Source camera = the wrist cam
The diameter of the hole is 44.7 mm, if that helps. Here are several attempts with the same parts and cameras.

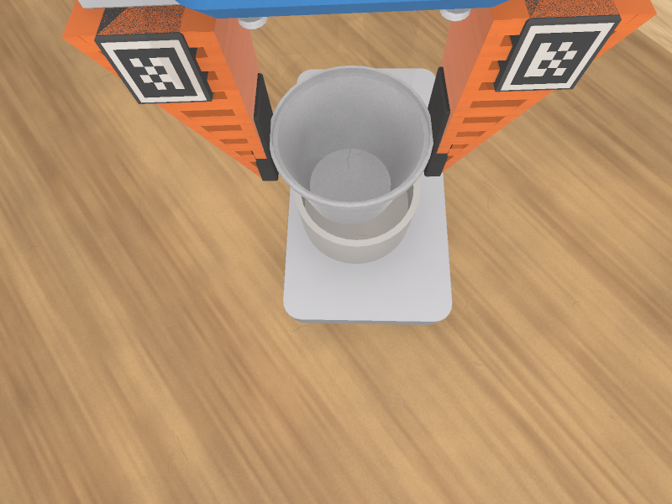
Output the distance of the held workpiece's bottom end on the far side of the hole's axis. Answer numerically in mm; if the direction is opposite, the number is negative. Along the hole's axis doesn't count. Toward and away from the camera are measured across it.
-0.4

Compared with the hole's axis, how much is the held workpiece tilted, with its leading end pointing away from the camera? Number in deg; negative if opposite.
0

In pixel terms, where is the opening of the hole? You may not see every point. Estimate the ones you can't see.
(356, 186)

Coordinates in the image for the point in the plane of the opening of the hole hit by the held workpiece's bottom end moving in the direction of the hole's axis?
(350, 187)

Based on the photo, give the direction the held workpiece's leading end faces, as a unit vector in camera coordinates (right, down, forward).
[0.03, 0.30, 0.95]

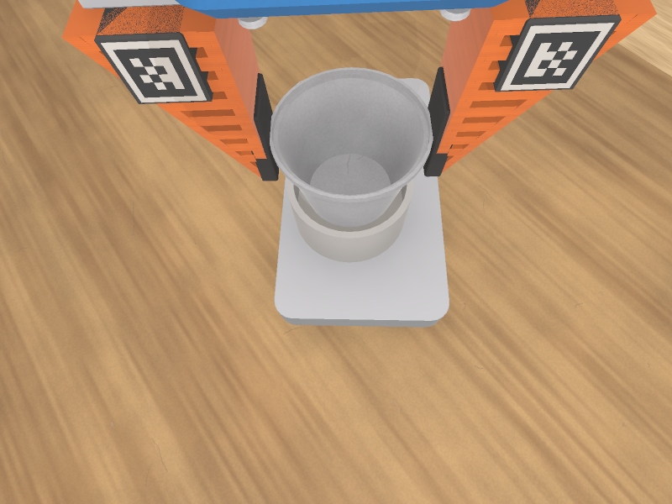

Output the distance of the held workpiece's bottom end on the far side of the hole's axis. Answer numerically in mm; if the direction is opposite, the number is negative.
-3.8

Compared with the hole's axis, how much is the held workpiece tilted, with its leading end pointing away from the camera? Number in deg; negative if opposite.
0

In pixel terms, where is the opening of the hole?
(349, 180)

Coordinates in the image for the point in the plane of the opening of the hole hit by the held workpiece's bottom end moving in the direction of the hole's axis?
(350, 188)

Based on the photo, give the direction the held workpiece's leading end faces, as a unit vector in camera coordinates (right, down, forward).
[0.03, 0.38, 0.92]

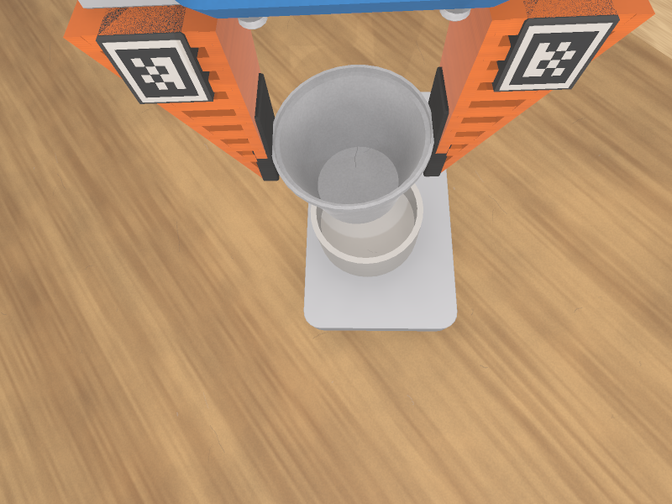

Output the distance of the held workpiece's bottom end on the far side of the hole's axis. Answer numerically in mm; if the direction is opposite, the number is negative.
2.1

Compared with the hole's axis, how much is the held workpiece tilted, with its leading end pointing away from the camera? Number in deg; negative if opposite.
1

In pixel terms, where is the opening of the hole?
(366, 209)

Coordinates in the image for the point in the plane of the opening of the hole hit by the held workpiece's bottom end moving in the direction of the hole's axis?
(360, 205)

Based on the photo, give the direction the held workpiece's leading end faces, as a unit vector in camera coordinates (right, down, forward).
[0.12, 0.27, 0.95]

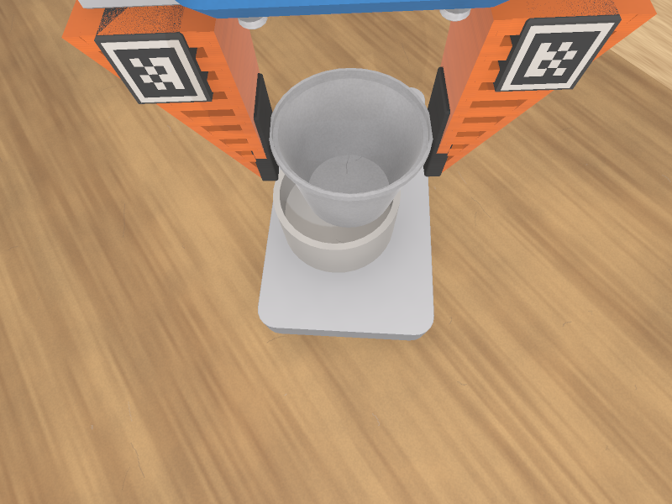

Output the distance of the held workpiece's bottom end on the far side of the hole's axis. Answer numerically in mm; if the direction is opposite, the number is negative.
0.3

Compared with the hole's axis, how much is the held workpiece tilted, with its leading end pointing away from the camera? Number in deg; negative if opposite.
-1

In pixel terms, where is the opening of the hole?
(336, 191)

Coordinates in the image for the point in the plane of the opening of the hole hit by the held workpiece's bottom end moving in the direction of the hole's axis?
(348, 190)

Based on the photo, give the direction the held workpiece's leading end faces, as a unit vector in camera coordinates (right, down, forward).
[0.02, 0.40, 0.92]

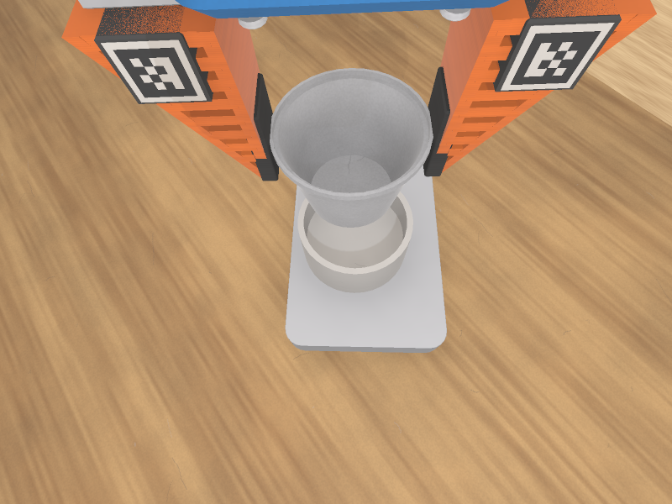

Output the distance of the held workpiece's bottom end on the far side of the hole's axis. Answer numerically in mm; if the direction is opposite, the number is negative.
3.0

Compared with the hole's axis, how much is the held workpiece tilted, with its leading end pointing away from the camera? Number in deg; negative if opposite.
0

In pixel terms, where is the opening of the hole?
(355, 220)

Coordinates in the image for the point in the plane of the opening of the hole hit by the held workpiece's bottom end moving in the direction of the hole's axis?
(350, 213)

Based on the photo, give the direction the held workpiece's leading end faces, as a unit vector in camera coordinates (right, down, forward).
[0.04, 0.41, 0.91]

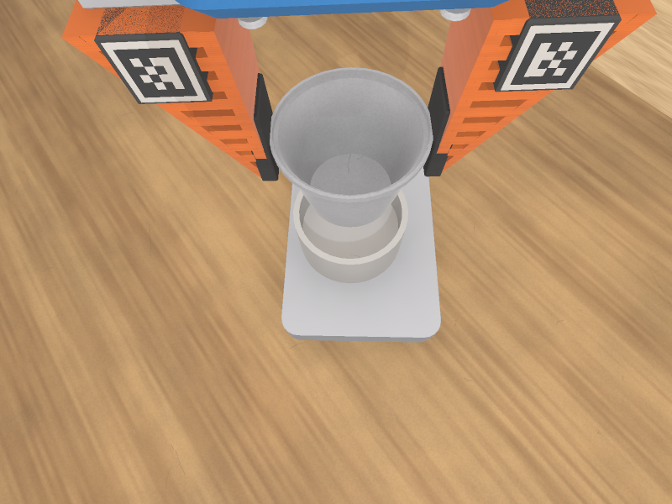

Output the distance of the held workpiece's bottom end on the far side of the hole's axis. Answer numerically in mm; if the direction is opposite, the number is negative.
0.0

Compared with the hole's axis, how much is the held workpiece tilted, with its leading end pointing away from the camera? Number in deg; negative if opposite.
0

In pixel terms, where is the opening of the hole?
(350, 210)

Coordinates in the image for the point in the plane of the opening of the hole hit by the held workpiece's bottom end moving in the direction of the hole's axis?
(350, 210)

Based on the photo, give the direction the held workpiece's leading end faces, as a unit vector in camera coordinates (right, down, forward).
[0.04, 0.38, 0.92]

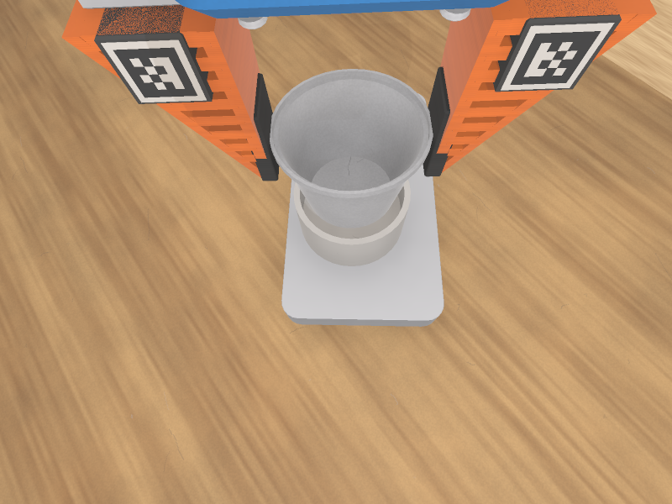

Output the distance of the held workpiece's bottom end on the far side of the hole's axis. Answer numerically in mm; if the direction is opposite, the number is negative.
-7.3

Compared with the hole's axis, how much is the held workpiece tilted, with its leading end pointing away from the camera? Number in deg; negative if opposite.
-3

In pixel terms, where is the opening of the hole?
(351, 191)

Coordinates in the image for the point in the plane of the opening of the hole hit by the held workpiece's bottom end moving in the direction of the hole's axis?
(350, 206)

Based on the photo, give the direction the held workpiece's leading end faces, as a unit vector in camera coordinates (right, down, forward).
[0.04, 0.43, 0.90]

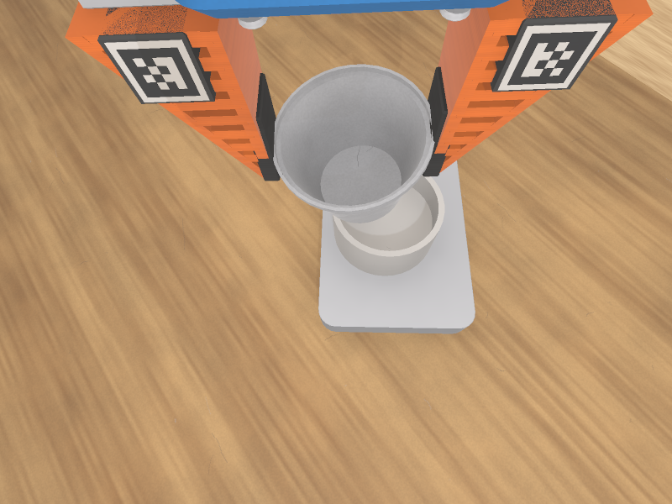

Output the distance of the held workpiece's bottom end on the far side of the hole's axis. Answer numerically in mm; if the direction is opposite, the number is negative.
-3.8

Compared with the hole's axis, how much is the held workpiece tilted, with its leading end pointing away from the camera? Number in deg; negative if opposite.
8

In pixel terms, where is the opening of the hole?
(387, 204)

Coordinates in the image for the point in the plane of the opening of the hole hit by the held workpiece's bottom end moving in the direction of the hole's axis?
(359, 209)

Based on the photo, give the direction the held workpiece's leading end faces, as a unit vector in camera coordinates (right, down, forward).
[0.15, 0.26, 0.96]
